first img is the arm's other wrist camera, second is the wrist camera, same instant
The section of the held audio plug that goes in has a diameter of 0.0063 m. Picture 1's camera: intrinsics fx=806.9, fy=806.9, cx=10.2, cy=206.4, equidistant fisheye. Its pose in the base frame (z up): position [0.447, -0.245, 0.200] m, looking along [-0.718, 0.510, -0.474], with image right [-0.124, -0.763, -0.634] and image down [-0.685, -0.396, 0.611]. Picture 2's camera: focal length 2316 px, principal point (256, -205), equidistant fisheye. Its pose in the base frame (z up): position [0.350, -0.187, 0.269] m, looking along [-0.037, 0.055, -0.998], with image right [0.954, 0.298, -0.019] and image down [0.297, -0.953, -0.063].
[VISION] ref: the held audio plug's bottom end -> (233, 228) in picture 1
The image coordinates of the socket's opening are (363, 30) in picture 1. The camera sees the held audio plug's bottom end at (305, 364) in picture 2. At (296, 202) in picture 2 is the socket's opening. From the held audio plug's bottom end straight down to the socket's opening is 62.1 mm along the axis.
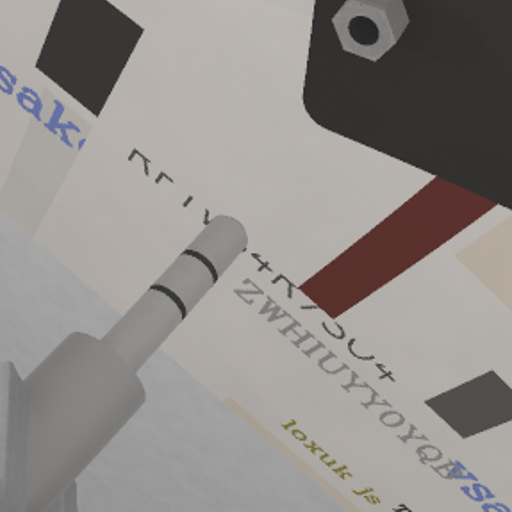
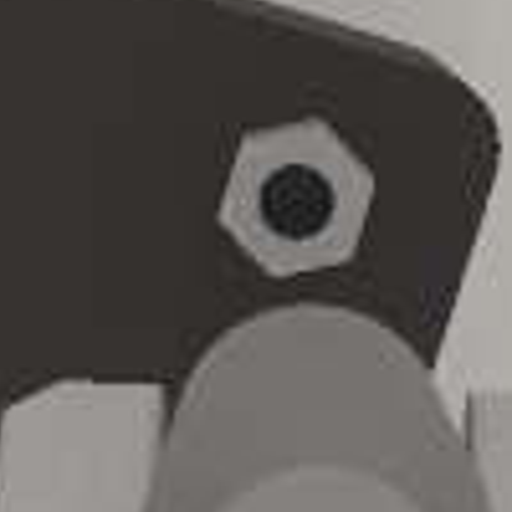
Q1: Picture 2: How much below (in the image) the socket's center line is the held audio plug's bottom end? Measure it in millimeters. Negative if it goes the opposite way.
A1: 3.2
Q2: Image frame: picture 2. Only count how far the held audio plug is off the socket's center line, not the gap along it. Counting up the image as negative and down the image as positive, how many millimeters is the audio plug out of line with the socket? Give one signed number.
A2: +3.2 mm
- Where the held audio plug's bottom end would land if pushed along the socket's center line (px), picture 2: (303, 237)
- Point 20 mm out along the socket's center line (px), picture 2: (295, 230)
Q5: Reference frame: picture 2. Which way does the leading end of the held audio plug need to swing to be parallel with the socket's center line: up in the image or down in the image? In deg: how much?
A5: Up, 4°
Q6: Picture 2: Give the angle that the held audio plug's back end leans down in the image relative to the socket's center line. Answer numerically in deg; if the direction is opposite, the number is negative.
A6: -4
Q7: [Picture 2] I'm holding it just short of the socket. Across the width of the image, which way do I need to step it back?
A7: To the left.
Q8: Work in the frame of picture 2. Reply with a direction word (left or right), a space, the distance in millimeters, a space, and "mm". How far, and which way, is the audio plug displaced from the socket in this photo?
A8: right 0.7 mm
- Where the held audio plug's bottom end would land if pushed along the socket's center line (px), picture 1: (377, 29)
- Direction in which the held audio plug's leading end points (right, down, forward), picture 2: [0.01, 0.13, 0.99]
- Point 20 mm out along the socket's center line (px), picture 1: (326, 81)
